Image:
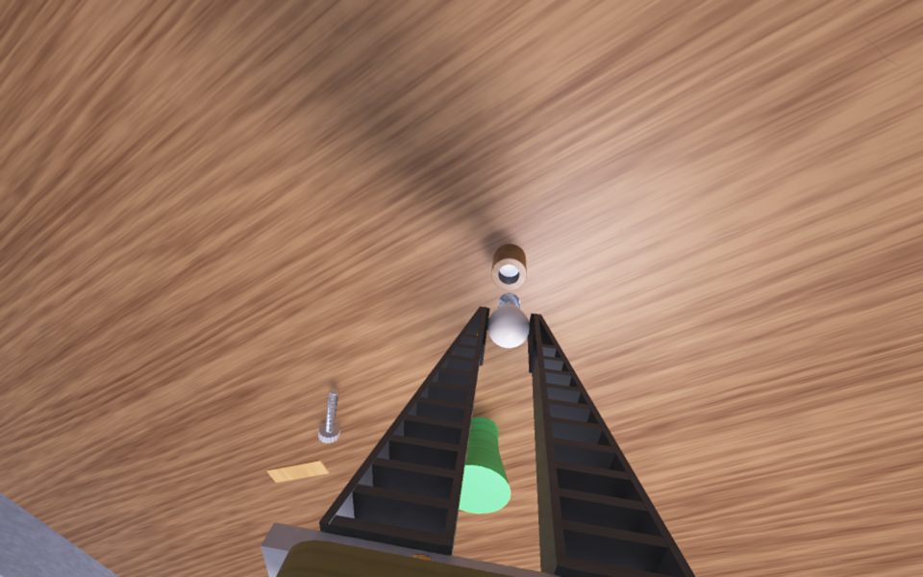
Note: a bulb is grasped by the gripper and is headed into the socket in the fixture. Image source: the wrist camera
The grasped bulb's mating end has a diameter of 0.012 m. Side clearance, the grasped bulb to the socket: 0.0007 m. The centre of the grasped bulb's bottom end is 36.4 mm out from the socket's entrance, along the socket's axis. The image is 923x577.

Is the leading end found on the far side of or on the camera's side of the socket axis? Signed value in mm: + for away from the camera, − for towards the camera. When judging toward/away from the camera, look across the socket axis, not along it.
-0.2

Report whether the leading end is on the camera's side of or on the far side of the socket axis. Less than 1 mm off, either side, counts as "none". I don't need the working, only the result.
none

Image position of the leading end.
(509, 302)

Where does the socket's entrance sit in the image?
(508, 274)

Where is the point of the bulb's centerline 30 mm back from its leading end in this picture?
(508, 332)

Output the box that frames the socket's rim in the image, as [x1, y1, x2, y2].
[498, 265, 519, 284]

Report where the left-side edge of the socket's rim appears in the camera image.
(498, 274)

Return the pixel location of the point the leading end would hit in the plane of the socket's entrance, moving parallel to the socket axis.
(510, 274)

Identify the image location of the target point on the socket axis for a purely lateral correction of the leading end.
(507, 302)

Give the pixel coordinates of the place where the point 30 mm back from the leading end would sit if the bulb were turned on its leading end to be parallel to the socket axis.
(508, 332)
